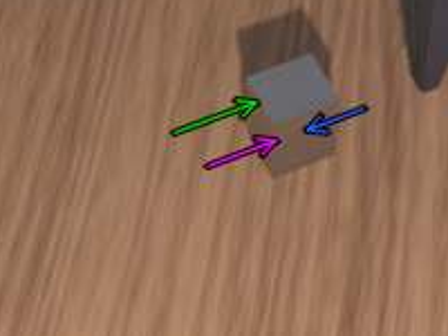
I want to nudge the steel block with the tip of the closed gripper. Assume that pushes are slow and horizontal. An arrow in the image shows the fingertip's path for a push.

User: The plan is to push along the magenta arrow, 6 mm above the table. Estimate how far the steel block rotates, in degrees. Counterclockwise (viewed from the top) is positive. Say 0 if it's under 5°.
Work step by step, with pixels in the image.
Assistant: The push goes from (207, 166) to (275, 140).
In the image, it goes mostly right.
The center of mass is at (291, 116). Projected to the push's height, it's at (291, 134).
The push's line passes through the center of mass.
Pushing right, through the center of mass, slides it with almost no turn.
Answer: 0
